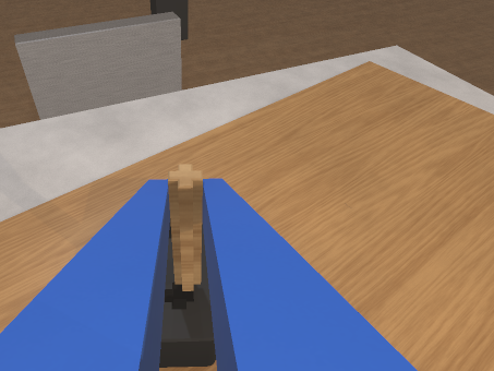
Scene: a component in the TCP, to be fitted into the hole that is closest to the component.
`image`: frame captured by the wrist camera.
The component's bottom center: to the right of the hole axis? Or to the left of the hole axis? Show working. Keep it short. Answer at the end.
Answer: Bottom at (187, 280), hole at (179, 295)
Gap along the axis ≈ 5.5 mm
Pushed straight in, it lands at (187, 286)
Its miss has a component of 8.9 px right
Scale that way ≈ 2.35 px/mm
Offset = 8.9 / 2.35 = 3.8 mm
Answer: Right
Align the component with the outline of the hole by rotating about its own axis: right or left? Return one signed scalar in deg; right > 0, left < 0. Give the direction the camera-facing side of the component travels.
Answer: 1
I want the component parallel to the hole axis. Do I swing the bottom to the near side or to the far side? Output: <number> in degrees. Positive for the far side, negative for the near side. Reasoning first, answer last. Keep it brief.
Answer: If it were straight, the component would be seen about 31° from end-on
It's seen about 31° from end-on
Its top leans 31 - 31 = 0°
Answer: 0
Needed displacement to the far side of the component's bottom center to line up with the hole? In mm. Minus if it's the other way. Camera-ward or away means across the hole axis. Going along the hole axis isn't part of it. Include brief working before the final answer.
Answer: Bottom at (187, 280), hole at (179, 295)
Gap along the axis ≈ 5.5 mm
Pushed straight in, it lands at (187, 286)
Its miss has a component of 8.2 px to the far side
Scale that way ≈ 2.17 px/mm
Offset = 8.2 / 2.17 = 3.8 mm
Answer: -3.8
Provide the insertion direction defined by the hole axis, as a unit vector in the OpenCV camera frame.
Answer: [0.01, 0.74, 0.68]
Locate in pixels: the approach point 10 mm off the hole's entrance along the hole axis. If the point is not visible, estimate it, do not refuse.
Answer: (178, 282)
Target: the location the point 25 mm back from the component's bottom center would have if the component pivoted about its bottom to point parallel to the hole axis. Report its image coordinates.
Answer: (187, 244)
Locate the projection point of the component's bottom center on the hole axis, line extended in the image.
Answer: (178, 288)
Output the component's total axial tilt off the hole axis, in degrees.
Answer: 1
